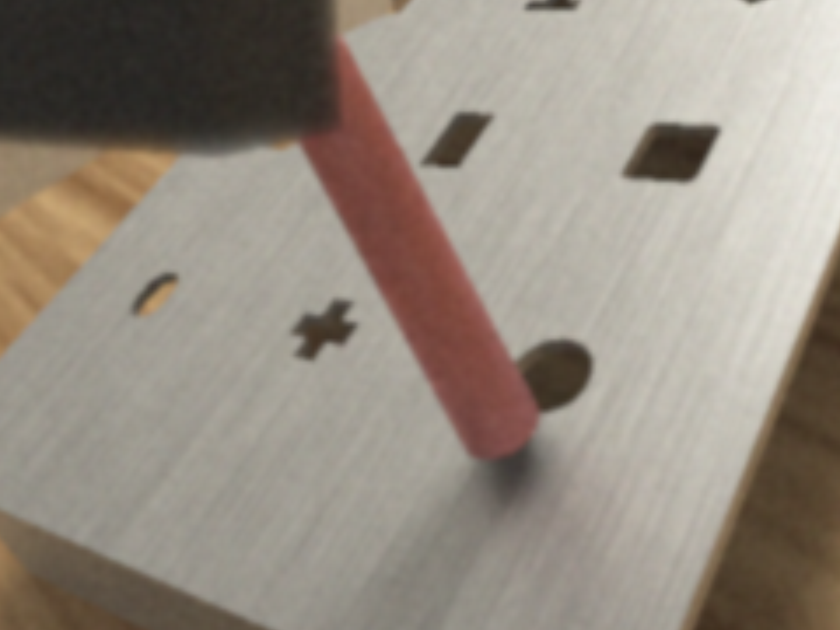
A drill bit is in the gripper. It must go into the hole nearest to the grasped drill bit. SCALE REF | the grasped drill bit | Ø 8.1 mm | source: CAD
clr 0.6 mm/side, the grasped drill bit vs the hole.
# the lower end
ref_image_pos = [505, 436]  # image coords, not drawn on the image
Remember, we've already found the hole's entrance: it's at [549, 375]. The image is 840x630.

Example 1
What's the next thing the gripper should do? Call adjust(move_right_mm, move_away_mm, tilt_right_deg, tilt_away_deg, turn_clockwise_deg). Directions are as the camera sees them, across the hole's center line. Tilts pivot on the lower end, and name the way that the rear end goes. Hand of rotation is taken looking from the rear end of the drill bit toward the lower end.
adjust(6.7, 5.8, -2, -14, 0)
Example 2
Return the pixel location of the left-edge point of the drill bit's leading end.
[475, 452]
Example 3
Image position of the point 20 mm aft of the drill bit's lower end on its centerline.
[412, 261]
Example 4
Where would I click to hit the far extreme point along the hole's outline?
[532, 347]
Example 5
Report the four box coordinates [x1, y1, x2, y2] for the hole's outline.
[507, 338, 593, 413]
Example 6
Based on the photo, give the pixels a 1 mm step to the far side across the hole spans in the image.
7.3
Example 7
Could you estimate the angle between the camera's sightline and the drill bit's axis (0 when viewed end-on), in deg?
59
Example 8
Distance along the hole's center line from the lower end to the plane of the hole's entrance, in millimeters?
1.9 mm
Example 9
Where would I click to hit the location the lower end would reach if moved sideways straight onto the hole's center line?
[542, 362]
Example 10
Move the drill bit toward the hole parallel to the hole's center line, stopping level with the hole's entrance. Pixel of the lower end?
[513, 449]
